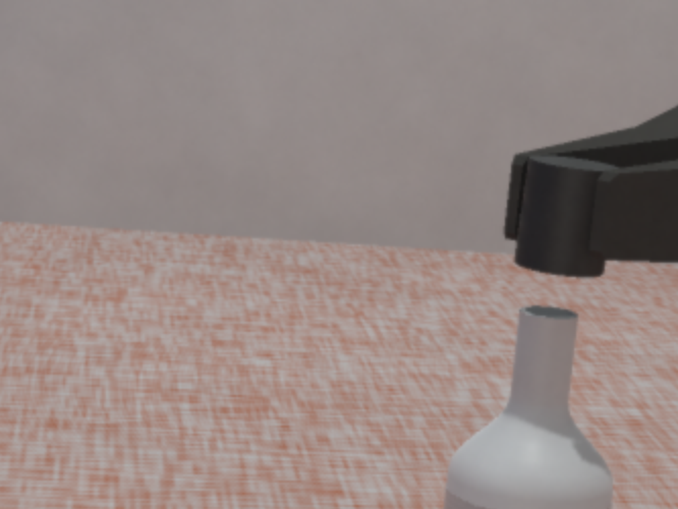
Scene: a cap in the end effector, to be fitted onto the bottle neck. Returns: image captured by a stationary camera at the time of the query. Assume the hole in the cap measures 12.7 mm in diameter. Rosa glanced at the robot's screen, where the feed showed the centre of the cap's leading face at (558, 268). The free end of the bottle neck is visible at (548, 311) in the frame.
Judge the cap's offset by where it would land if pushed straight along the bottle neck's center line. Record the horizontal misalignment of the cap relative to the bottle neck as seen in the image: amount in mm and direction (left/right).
0.9 mm right
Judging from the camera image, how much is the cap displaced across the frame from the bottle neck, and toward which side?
0.9 mm toward the right
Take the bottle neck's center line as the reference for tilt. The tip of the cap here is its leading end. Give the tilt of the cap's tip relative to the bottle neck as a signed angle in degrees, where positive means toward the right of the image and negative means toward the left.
-2°
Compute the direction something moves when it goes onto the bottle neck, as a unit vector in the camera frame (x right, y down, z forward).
[-0.08, 0.95, 0.29]
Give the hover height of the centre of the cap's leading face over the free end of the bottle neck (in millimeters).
8.7 mm
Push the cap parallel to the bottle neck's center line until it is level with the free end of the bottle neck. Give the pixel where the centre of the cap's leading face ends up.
(553, 312)
